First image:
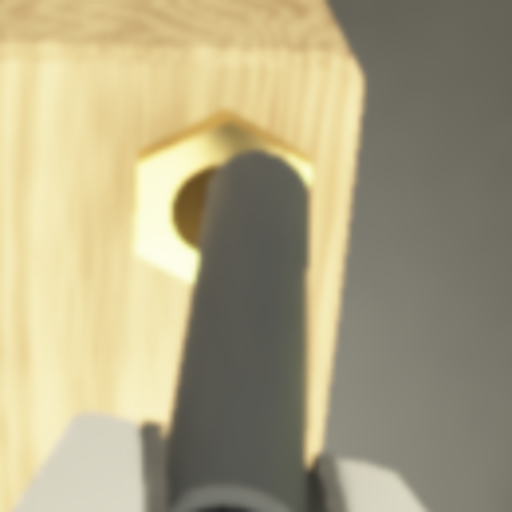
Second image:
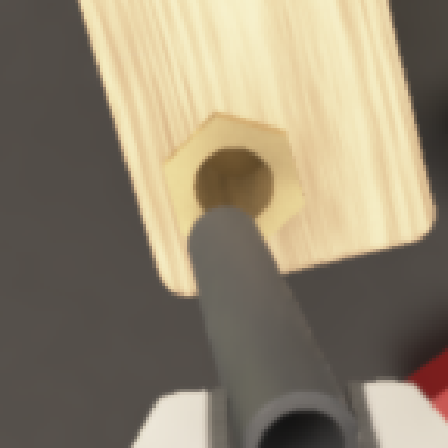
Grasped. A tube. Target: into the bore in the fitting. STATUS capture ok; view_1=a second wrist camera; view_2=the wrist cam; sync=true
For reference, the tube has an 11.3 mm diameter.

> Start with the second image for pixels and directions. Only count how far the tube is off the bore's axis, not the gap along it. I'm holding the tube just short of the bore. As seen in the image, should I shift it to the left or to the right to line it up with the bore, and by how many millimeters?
To the right, 1.1 mm

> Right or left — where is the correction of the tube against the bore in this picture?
Right

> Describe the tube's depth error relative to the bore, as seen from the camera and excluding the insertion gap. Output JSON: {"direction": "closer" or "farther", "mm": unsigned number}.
{"direction": "farther", "mm": 6.5}

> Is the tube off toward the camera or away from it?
away

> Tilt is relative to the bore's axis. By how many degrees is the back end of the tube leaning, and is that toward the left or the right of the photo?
8.1°, toward the right.

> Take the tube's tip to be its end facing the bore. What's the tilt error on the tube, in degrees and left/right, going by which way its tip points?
8.1° left

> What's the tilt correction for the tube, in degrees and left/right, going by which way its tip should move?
8.1° right

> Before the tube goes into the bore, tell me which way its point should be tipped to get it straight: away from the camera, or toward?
Toward
